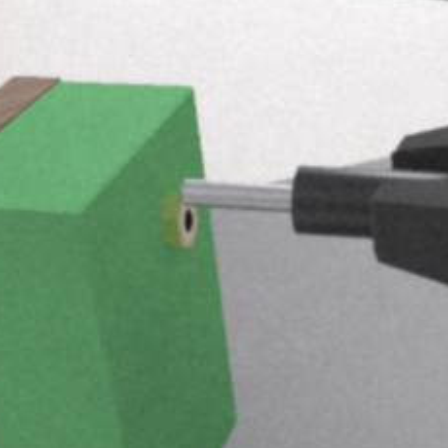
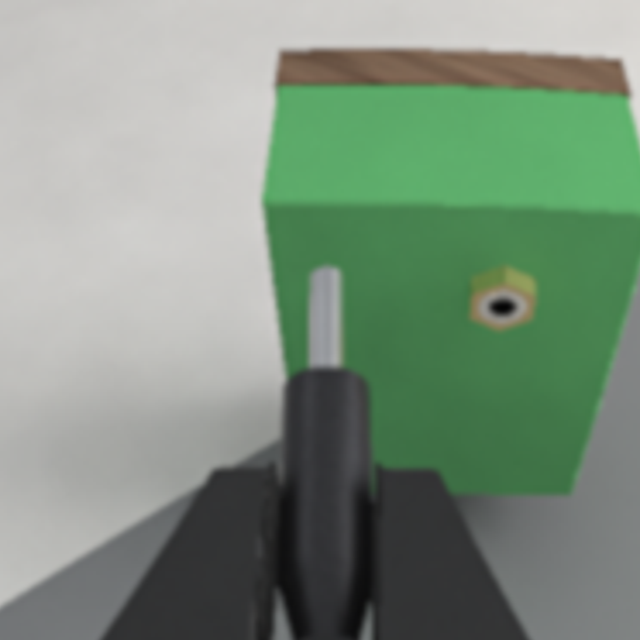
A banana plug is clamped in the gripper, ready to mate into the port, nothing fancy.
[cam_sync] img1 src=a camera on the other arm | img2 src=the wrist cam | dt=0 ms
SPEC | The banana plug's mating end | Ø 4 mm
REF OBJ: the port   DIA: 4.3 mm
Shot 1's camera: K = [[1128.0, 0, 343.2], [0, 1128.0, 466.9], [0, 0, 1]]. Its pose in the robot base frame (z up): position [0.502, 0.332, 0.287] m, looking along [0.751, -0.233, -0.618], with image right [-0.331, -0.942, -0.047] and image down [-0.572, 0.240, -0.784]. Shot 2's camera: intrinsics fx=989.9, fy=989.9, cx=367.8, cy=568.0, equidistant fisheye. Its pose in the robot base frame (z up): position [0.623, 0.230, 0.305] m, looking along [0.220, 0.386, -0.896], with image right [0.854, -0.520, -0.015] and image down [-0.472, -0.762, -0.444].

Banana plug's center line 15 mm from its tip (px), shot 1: [279, 198]
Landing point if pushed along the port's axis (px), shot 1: [122, 189]

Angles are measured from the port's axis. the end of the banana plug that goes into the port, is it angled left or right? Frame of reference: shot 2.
left

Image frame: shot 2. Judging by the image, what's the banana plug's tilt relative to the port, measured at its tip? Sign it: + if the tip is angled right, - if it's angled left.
-2°
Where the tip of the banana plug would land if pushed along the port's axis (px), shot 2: [330, 220]
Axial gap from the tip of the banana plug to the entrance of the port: 9.8 mm
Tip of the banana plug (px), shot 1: [182, 192]
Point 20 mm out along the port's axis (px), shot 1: [296, 227]

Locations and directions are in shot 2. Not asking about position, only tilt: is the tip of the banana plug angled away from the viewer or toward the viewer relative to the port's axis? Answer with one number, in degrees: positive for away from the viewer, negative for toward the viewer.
-1
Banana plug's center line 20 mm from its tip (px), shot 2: [326, 406]
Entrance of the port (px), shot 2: [502, 307]
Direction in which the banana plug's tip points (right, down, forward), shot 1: [-0.98, -0.10, 0.16]
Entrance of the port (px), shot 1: [188, 220]
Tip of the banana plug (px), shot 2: [327, 274]

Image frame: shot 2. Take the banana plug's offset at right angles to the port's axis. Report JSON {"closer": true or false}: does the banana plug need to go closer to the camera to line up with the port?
{"closer": false}

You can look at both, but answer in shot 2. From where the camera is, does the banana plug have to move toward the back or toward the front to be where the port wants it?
back
